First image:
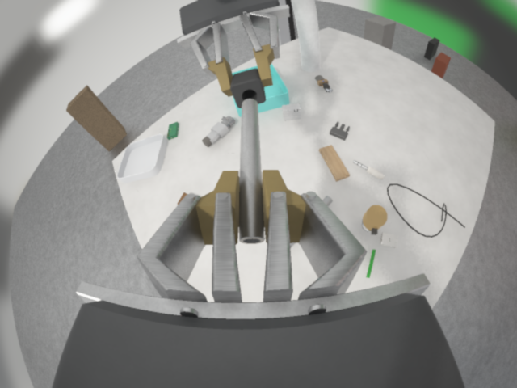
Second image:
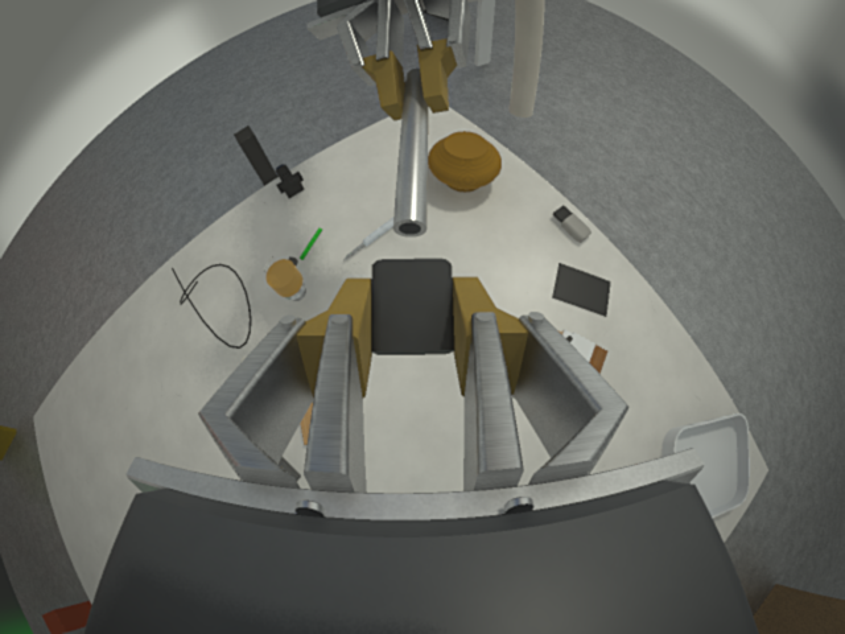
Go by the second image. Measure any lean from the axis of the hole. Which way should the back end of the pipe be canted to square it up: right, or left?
It should be canted left.

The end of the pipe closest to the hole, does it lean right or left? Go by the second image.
It leans left.

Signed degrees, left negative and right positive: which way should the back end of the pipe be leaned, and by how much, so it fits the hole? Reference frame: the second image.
-2.3°

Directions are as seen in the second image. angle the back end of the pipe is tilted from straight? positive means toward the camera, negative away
-7.5°

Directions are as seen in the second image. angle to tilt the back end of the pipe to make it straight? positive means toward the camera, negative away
+7.5°
